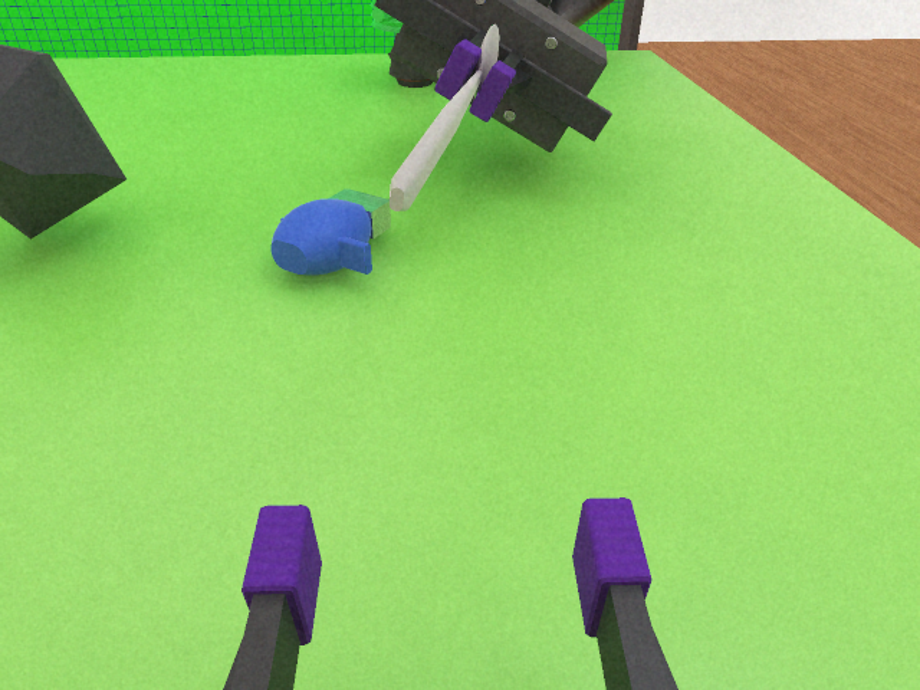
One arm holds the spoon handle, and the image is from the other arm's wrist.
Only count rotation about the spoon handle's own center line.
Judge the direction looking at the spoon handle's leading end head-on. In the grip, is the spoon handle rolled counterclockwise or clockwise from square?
Counterclockwise
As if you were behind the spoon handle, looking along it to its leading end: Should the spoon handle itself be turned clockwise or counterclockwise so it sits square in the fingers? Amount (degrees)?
Counterclockwise, 19 deg
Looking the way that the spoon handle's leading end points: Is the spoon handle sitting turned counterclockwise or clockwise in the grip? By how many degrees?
Clockwise, 19 deg
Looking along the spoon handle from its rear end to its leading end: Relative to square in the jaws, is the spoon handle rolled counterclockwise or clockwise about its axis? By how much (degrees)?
Clockwise, 19 deg
